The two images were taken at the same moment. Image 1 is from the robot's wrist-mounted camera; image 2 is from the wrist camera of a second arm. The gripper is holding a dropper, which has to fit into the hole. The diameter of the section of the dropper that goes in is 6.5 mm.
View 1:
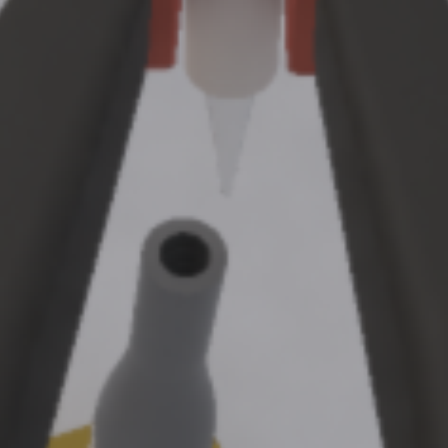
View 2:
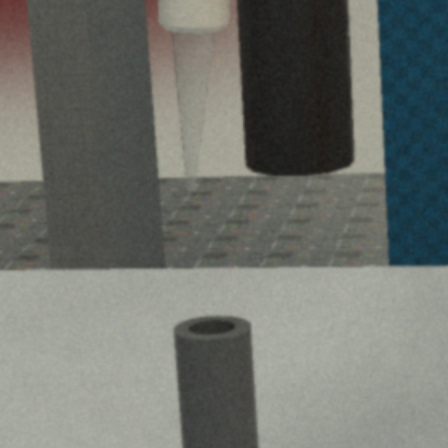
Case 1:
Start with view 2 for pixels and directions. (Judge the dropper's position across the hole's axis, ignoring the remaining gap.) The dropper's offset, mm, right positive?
-1.7 mm
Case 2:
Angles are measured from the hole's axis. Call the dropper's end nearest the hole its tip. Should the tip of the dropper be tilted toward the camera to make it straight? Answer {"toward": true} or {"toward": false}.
{"toward": true}
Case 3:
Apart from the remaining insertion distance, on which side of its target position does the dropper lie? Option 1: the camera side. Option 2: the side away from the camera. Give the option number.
2
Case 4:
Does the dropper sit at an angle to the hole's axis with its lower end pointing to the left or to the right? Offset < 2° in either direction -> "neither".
Left
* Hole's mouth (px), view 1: (184, 254)
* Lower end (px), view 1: (226, 192)
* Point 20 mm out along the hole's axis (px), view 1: (199, 169)
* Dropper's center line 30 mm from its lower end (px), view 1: (232, 34)
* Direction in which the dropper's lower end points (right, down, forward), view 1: [-0.03, 0.67, 0.74]
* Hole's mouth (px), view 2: (212, 327)
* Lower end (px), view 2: (190, 188)
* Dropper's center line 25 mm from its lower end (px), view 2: (193, 23)
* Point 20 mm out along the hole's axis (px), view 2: (203, 198)
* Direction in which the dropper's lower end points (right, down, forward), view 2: [0.00, 0.96, 0.28]
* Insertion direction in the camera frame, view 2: [0.09, 0.97, 0.24]
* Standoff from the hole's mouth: 20.5 mm
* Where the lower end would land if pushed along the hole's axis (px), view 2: (200, 319)
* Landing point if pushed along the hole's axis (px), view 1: (208, 278)
